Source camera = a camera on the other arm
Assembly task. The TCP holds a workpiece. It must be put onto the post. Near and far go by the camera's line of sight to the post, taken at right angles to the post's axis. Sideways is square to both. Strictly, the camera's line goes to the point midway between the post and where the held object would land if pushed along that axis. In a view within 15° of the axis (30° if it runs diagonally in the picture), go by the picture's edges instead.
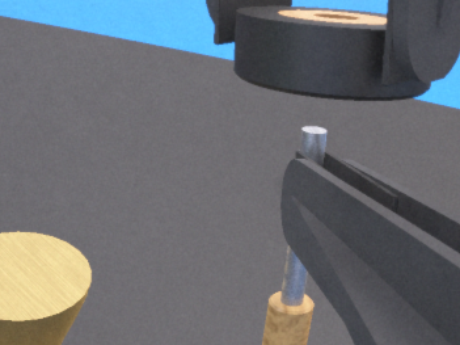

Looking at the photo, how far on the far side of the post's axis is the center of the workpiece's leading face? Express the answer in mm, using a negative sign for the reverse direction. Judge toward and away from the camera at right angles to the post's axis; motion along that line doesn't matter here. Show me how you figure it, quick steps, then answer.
Leading end at (331, 80), post at (314, 129)
Gap along the axis ≈ 20.2 mm
Pushed straight on, it lands at (318, 194)
Its miss has a component of 63.0 px to the near side
Scale that way ≈ 1.57 px/mm
Offset = 63.0 / 1.57 = 40.1 mm
Final answer: -40.1
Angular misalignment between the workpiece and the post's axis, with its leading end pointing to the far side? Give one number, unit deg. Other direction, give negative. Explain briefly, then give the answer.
If it were straight, the workpiece would be seen about 78° from end-on
It's seen about 80° from end-on
Its tail end leans 80 - 78 = 2° to the far side, so its leading end points to the near side
Final answer: -2
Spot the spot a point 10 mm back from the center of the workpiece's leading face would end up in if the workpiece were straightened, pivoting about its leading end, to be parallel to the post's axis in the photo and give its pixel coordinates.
(337, 19)
